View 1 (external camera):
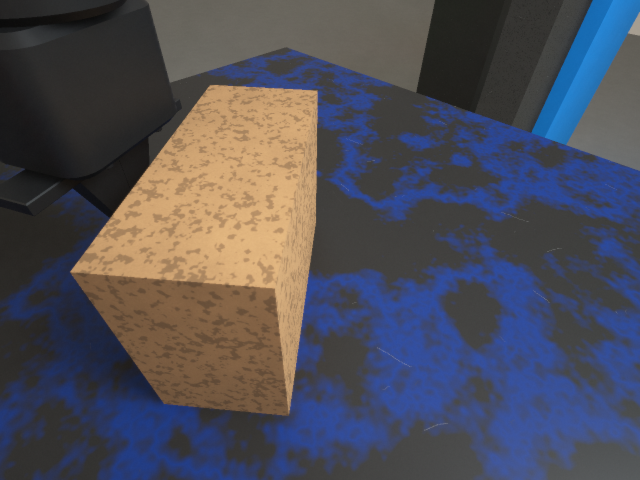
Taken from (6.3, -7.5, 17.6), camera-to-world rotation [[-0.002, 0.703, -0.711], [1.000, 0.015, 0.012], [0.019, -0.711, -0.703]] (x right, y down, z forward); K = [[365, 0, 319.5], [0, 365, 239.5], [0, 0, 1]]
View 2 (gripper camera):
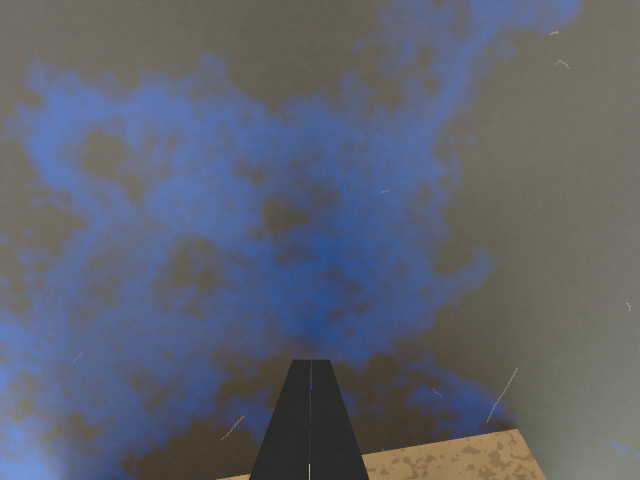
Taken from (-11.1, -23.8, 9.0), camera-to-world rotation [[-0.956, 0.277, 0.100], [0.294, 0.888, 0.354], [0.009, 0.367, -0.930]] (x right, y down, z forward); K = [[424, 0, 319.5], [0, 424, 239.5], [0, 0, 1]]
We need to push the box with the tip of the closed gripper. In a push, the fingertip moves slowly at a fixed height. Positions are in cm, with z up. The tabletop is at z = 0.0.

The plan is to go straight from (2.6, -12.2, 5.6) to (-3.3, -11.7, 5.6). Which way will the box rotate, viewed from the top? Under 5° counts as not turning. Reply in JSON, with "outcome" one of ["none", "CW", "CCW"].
{"outcome": "none"}
